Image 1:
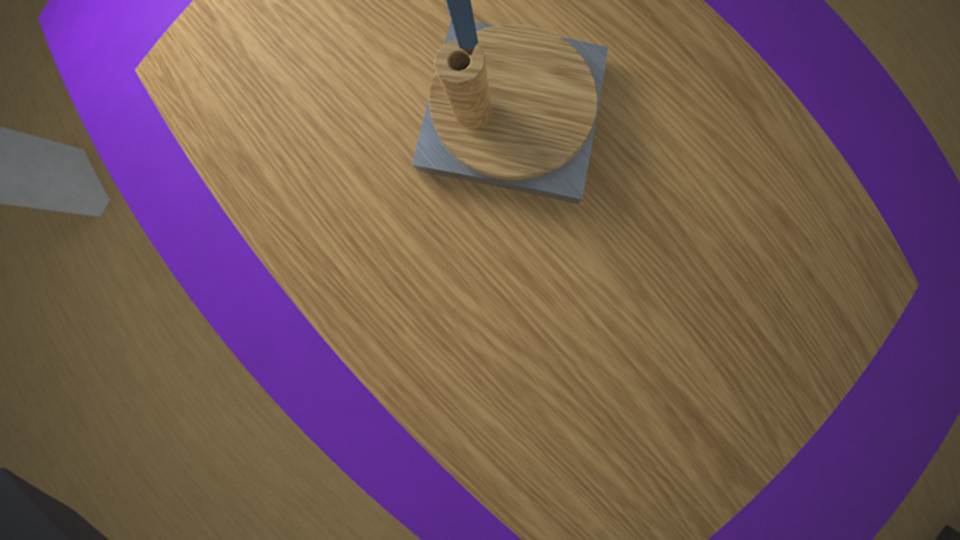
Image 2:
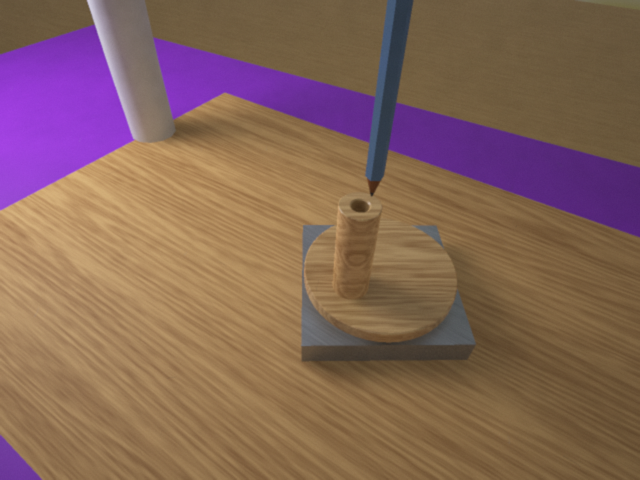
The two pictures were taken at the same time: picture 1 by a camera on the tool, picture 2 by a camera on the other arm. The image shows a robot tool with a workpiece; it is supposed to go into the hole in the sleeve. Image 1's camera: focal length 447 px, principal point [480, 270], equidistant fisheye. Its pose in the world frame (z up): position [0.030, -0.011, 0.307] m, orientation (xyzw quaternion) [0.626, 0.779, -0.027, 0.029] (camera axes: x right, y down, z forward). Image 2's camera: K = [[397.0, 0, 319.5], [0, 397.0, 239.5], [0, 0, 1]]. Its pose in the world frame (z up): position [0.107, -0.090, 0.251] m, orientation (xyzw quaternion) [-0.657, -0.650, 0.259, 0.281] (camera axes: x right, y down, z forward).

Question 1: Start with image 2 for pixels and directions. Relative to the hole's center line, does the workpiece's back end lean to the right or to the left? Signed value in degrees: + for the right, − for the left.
0
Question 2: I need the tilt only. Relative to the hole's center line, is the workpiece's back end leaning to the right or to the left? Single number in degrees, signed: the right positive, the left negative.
0
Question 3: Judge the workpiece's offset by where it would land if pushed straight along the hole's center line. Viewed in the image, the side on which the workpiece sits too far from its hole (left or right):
Right
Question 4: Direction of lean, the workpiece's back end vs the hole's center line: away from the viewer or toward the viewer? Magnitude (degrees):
0 deg
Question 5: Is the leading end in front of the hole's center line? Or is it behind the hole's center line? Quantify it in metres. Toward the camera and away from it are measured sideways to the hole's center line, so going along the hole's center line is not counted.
Behind, 0.0023 m
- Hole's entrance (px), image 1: [459, 60]
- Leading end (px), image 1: [470, 54]
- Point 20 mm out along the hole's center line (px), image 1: [454, 41]
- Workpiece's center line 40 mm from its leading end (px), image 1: [460, 10]
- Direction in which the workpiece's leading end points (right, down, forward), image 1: [0.08, 0.01, 1.00]
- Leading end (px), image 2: [371, 196]
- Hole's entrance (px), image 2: [360, 205]
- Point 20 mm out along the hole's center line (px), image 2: [363, 176]
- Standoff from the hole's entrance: 0.0058 m
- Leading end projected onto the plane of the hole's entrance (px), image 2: [370, 204]
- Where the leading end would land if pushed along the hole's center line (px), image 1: [471, 60]
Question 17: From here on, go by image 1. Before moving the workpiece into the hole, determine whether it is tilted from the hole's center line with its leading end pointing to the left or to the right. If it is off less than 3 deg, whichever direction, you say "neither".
neither
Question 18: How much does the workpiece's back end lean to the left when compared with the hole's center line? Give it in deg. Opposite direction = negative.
0
